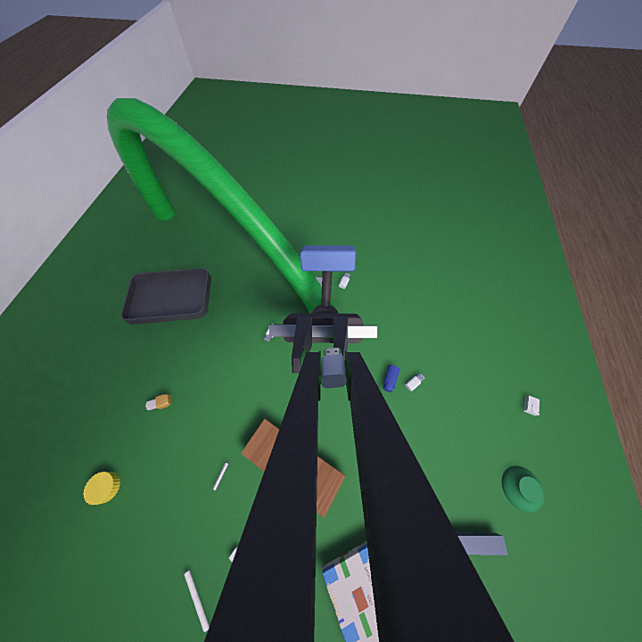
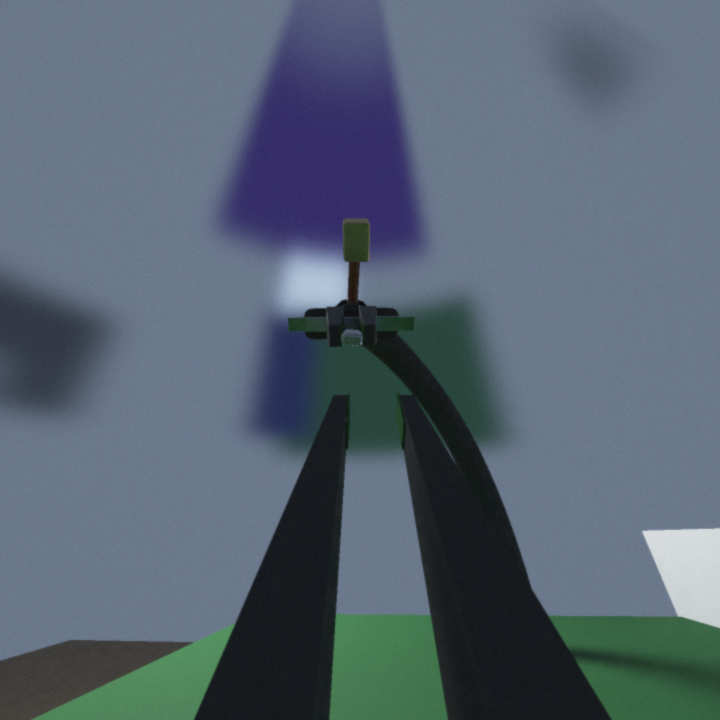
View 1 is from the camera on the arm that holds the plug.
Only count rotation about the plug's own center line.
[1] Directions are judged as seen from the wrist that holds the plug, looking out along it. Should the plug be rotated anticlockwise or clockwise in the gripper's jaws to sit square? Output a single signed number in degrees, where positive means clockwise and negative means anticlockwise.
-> 6
